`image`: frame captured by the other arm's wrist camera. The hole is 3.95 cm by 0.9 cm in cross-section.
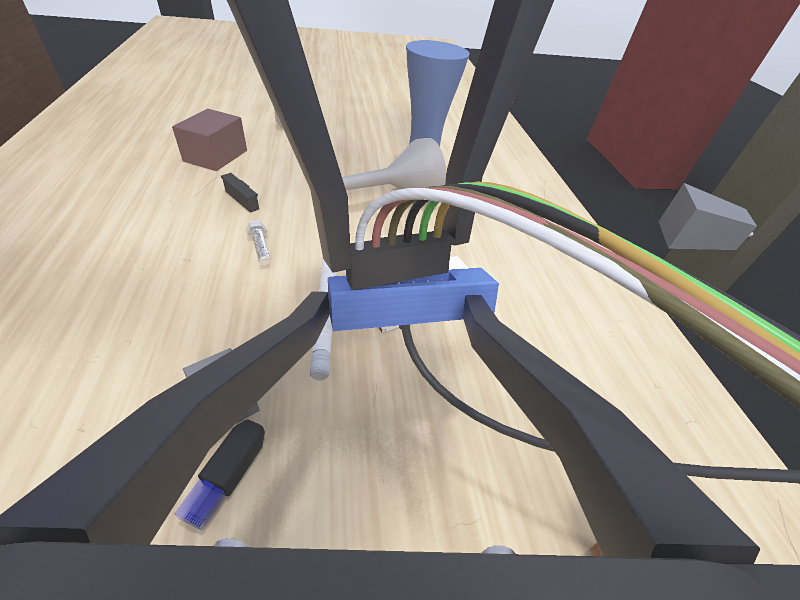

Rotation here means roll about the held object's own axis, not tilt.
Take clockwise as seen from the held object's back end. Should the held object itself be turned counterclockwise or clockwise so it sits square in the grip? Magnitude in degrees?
Counterclockwise, 5°

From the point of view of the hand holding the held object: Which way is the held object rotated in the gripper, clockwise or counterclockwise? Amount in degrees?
Clockwise, 5°

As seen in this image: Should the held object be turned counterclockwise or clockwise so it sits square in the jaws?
Counterclockwise
